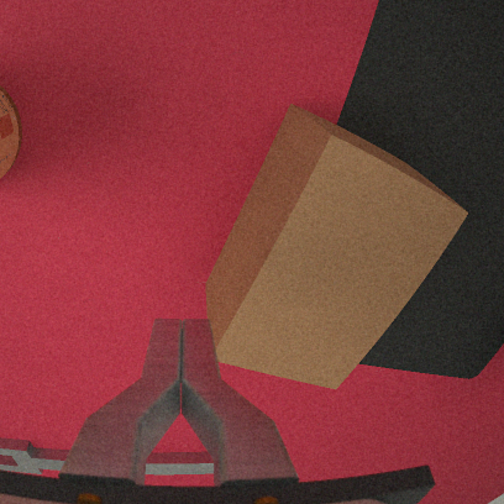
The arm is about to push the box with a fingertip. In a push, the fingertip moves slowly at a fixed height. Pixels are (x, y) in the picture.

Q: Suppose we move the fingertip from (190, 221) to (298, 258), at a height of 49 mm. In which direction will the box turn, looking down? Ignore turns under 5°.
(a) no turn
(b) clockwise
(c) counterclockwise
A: a
